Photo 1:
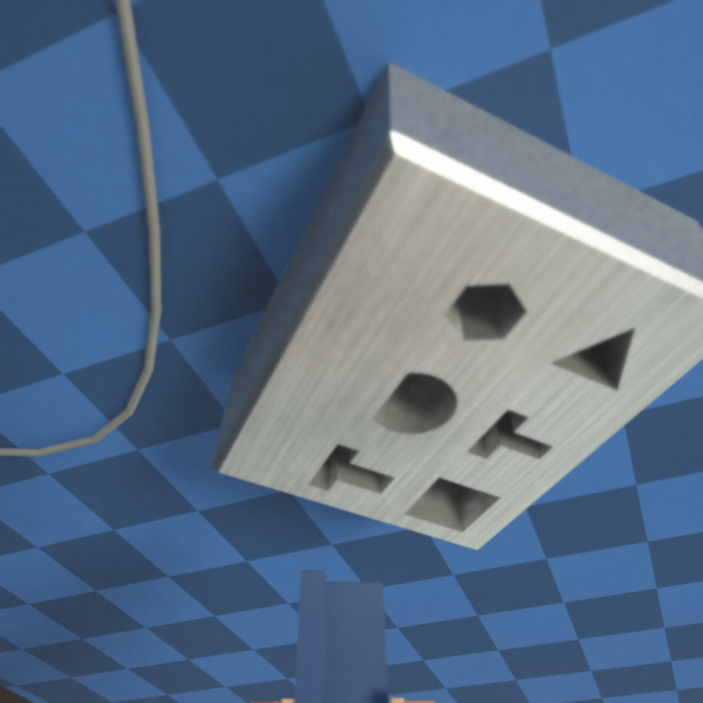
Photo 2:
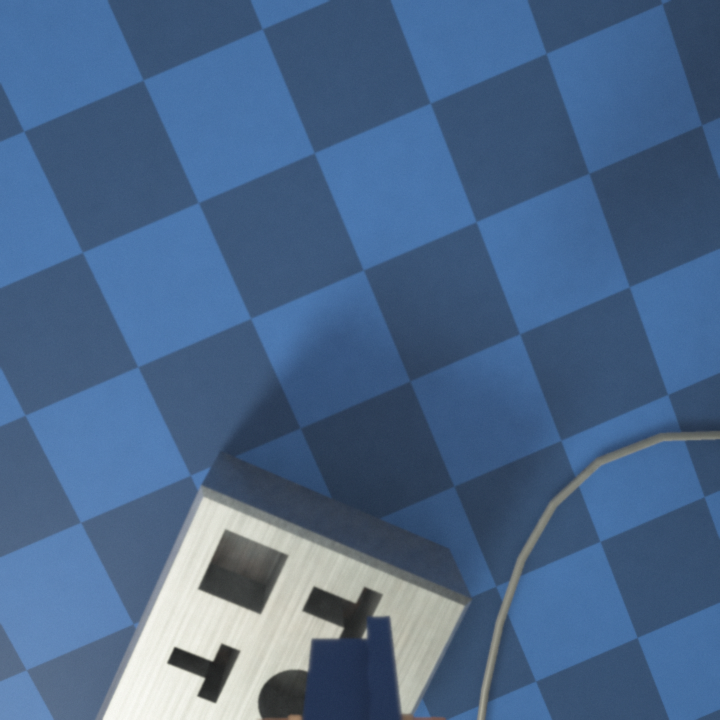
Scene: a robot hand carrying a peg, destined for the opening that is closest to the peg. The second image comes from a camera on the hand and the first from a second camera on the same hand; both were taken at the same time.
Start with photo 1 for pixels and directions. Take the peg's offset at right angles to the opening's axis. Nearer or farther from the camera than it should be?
farther

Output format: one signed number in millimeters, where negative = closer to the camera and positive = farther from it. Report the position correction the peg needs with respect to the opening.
-3.9

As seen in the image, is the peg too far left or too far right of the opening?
Too far left

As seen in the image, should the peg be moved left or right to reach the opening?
Right

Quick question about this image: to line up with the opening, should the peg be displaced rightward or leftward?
It should be displaced rightward.

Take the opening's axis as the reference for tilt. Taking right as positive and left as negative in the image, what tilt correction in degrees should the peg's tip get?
3°

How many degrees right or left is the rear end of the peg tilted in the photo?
3° right.

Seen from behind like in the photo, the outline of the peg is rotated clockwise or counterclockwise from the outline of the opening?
counterclockwise

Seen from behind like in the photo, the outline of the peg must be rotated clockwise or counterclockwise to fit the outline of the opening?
clockwise

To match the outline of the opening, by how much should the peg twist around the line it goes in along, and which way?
Clockwise, 25°.
